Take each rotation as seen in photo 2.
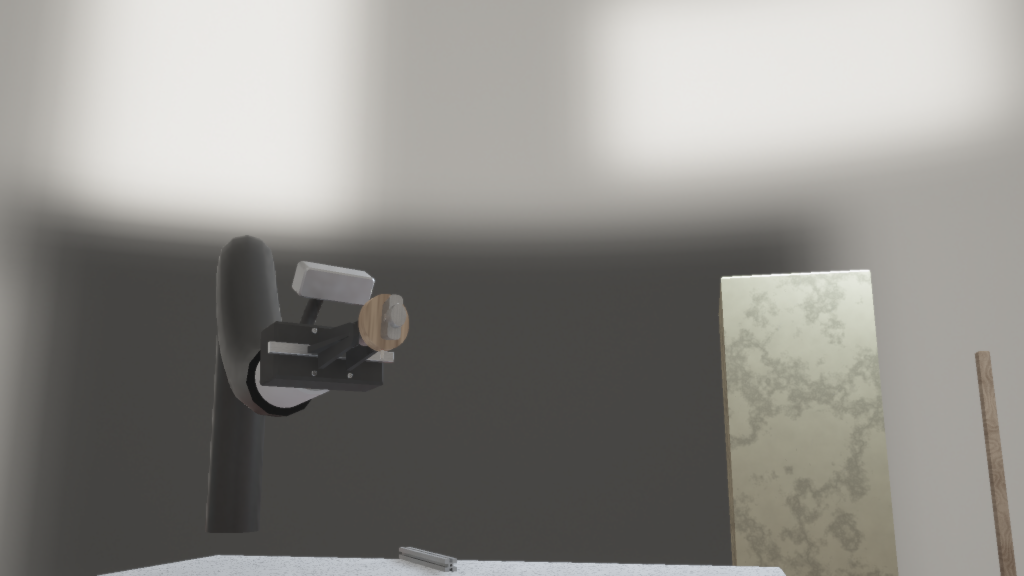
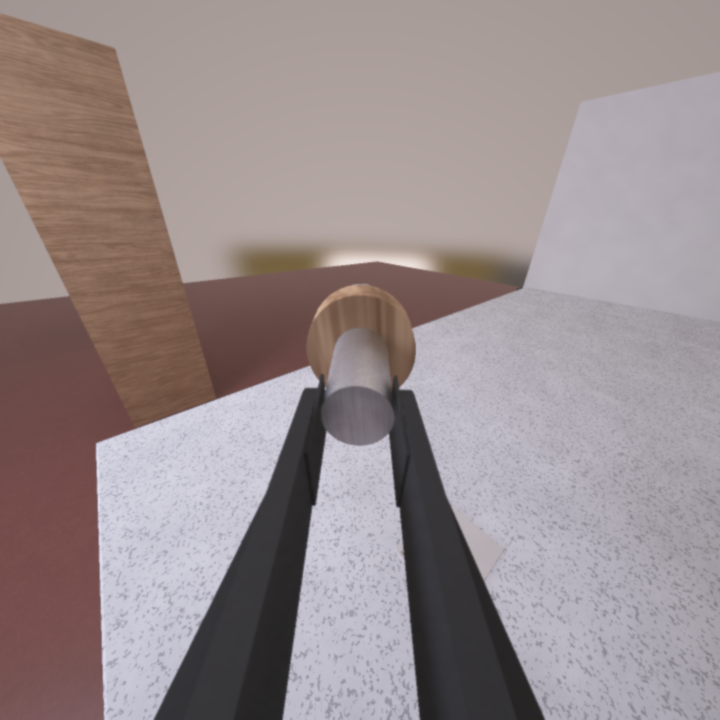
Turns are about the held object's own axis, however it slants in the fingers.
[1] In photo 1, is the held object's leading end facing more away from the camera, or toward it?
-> Toward
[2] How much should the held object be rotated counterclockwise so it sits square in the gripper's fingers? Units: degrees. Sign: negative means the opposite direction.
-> -5
